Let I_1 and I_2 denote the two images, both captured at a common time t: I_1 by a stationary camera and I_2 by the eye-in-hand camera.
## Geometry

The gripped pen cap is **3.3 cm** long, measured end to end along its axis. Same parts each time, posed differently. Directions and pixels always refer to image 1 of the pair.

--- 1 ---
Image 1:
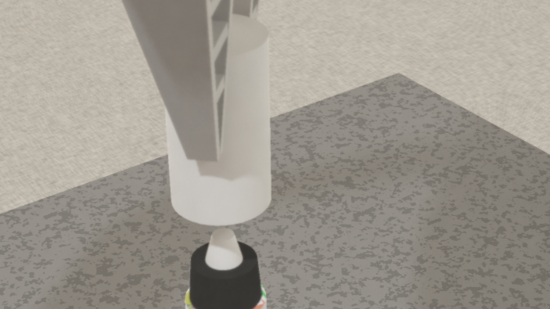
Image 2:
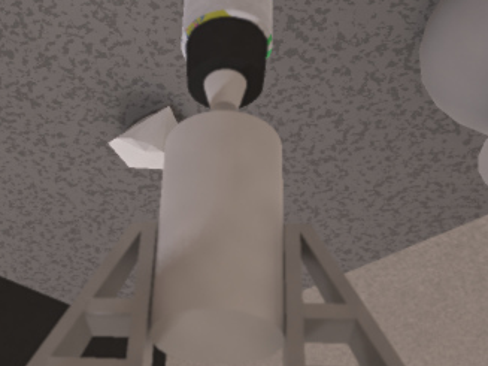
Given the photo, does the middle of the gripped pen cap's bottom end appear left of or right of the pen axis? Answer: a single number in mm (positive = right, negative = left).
0.0
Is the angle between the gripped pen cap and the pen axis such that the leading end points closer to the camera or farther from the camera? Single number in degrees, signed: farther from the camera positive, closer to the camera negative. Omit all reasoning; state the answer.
0.0
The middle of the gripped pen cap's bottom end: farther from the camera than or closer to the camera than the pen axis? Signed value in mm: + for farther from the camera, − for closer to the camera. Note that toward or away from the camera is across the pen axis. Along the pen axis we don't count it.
0.0

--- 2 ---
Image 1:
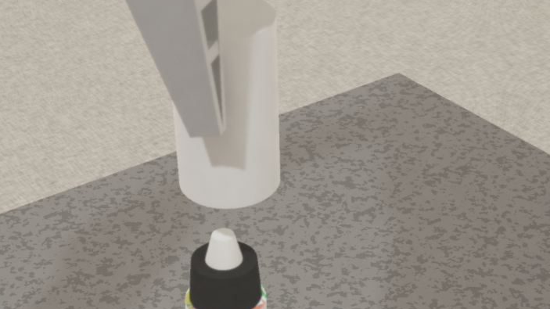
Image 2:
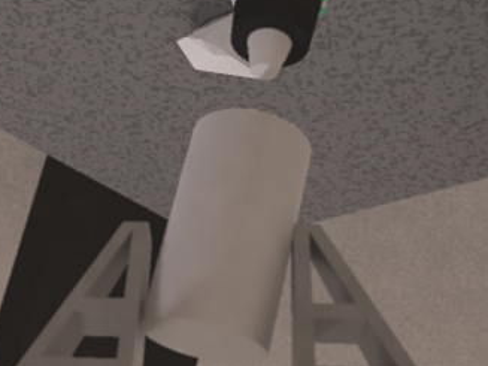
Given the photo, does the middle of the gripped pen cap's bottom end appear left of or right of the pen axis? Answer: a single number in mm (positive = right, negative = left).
1.7
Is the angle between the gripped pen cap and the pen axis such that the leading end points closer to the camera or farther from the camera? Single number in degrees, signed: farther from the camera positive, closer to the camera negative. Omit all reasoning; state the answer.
2.0
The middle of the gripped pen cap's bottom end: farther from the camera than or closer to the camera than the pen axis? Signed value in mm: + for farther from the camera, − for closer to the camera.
-0.2

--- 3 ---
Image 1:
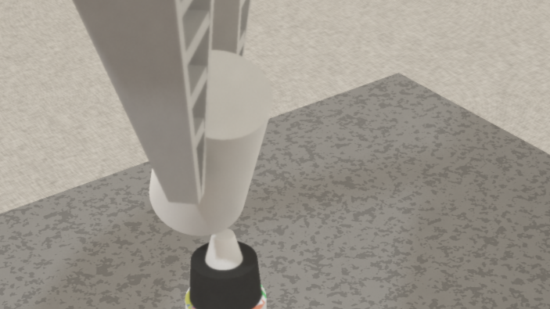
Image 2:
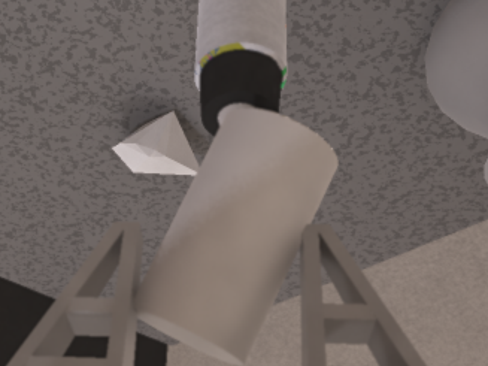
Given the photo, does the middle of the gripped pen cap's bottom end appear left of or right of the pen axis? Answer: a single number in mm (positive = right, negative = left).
-4.5
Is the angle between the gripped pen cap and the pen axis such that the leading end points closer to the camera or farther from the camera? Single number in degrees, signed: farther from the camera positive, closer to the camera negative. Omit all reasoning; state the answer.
27.1
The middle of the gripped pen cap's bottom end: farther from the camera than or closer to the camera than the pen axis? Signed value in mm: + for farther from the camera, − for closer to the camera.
7.6

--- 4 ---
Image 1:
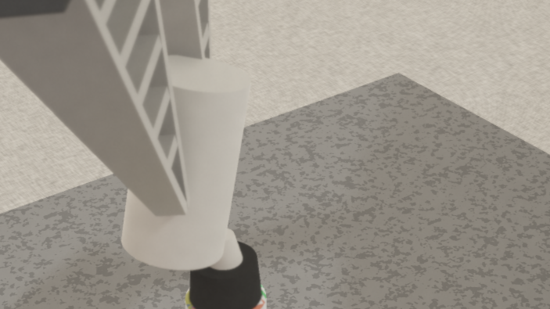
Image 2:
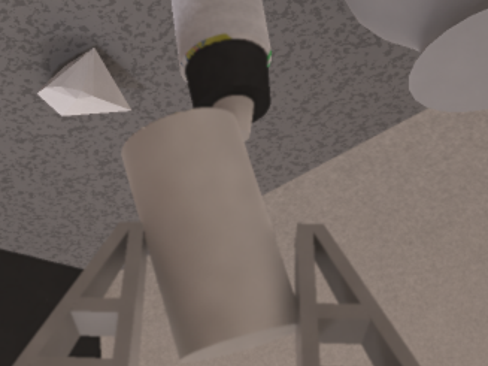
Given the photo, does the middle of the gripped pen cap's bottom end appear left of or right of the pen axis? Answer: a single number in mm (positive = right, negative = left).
-9.3
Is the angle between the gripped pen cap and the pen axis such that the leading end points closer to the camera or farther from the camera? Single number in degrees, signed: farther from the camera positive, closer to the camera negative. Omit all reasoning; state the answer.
-7.6
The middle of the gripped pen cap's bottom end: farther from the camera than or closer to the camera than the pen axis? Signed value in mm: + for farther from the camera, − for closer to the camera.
-7.7

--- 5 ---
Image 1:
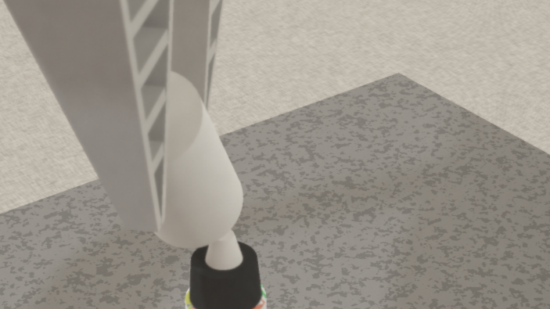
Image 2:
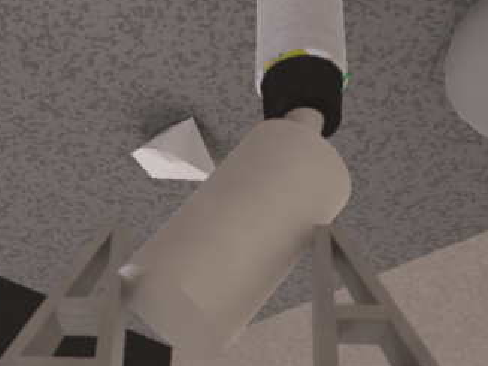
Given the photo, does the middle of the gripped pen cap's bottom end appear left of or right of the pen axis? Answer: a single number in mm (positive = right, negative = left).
-4.9
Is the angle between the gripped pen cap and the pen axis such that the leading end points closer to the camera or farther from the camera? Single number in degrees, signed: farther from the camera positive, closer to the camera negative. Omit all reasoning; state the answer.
32.4
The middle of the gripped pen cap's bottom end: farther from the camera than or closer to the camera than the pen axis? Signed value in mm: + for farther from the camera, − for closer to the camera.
0.0
